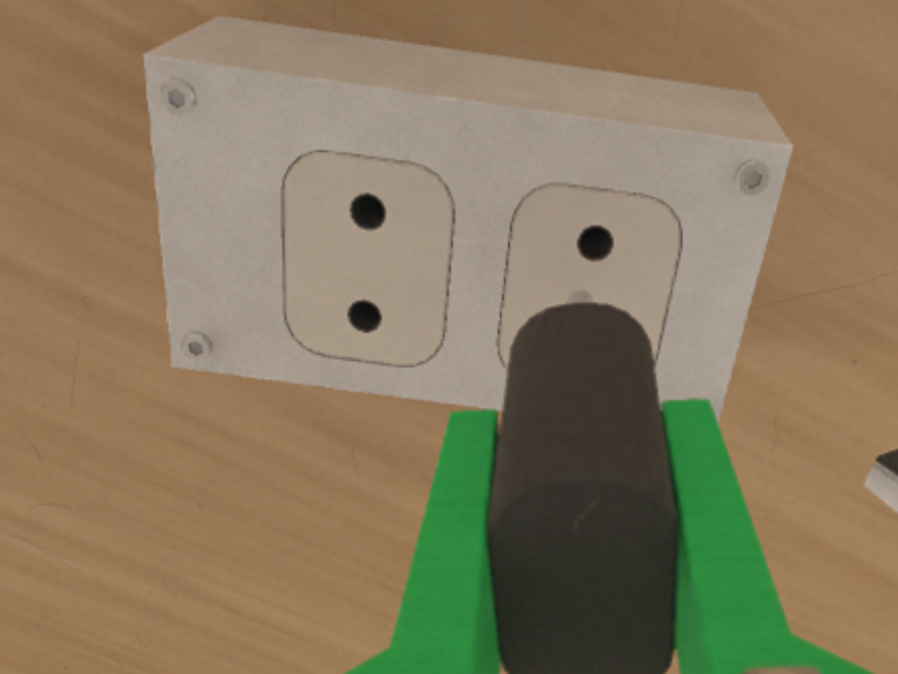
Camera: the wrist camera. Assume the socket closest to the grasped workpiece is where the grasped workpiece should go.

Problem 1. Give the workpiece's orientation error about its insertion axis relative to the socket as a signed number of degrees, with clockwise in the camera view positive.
-11°
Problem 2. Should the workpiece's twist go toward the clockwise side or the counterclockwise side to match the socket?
clockwise
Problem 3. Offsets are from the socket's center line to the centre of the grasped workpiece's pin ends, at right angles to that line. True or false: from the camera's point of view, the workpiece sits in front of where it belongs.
False
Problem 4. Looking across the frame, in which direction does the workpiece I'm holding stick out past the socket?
To the left.
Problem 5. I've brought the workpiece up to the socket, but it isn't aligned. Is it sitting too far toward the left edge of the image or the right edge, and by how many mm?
The left edge, 0.9 mm
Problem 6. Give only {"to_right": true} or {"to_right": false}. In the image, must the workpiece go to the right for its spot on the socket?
{"to_right": true}
